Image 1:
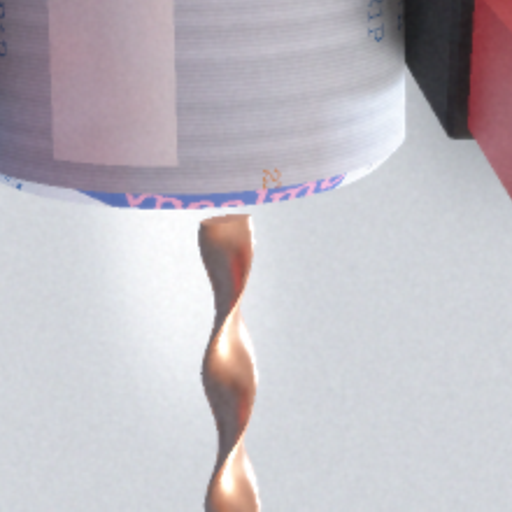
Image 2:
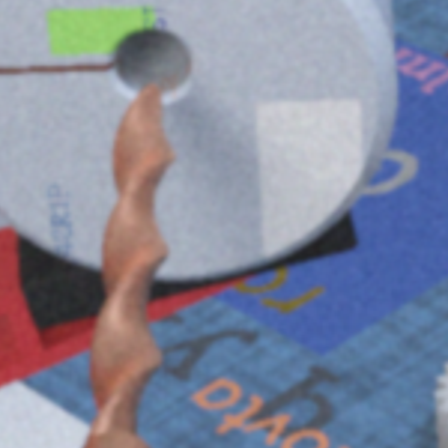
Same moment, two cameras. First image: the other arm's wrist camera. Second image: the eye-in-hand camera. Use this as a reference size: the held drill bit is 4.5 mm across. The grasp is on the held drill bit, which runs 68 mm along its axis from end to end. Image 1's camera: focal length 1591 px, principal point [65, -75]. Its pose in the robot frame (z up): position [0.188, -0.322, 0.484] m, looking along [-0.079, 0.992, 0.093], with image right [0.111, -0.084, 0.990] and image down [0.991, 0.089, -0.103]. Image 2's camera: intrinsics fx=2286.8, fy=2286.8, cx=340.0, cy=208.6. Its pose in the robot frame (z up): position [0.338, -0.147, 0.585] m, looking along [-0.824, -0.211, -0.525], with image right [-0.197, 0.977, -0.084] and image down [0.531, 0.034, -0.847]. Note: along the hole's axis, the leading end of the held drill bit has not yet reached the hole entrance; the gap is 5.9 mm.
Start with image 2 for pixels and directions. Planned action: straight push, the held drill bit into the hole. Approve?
Yes. It's lined up and straight, so guide it straight in.
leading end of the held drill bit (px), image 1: [225, 219]
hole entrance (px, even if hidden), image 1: [223, 146]
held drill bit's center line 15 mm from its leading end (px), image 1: [229, 399]
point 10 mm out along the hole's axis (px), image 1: [226, 268]
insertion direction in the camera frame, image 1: [-0.03, -0.99, -0.13]
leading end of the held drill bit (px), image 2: [148, 109]
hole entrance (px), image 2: [152, 66]
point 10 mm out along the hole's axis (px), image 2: [145, 140]
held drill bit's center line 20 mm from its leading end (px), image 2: [133, 275]
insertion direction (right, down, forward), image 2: [-0.02, -0.57, 0.82]
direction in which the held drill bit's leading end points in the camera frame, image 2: [-0.02, -0.57, 0.82]
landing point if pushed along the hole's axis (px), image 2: [152, 66]
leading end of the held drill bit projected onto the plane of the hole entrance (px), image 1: [223, 146]
